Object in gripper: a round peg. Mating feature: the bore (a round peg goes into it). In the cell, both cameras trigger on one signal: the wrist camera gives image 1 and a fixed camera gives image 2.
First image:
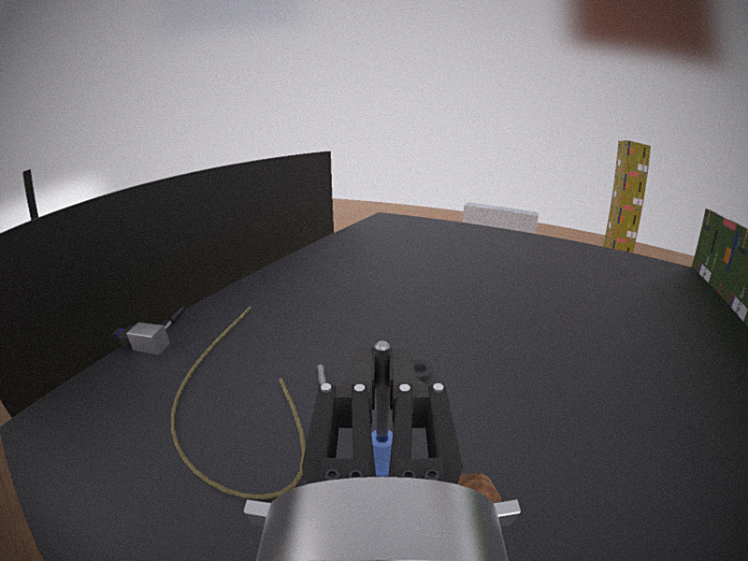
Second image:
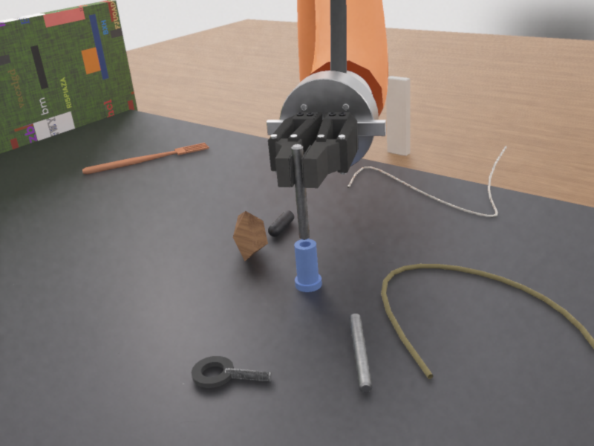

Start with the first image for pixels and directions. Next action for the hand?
It's lined up and straight, so guide it straight in.
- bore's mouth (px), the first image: (382, 437)
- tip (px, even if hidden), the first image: (382, 433)
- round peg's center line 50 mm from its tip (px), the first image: (382, 374)
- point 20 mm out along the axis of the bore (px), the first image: (382, 417)
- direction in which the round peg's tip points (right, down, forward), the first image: [0.00, 0.91, 0.42]
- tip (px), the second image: (304, 238)
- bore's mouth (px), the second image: (305, 244)
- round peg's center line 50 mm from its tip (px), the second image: (299, 174)
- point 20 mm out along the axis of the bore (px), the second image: (303, 219)
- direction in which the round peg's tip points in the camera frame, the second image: [0.08, 0.89, 0.45]
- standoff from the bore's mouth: 5.0 mm
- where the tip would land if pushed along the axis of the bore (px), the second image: (305, 244)
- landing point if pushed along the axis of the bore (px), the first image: (382, 437)
